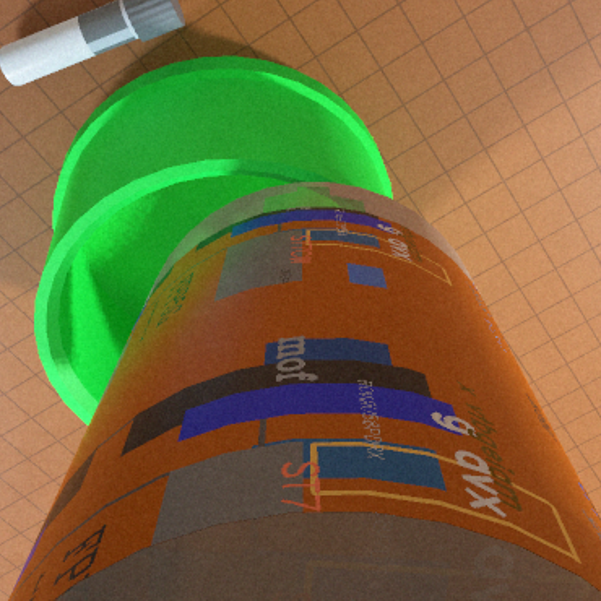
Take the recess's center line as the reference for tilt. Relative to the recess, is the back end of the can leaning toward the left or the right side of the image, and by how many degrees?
Toward the left side, 5 degrees

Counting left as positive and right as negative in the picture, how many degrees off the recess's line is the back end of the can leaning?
5°

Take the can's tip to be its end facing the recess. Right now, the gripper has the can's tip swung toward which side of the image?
Right

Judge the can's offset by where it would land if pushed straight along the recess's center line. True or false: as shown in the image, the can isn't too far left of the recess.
True

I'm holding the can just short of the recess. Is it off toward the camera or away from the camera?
It's off toward the camera.

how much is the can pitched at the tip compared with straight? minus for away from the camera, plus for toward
-14°

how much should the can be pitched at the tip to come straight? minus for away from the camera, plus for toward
+14°
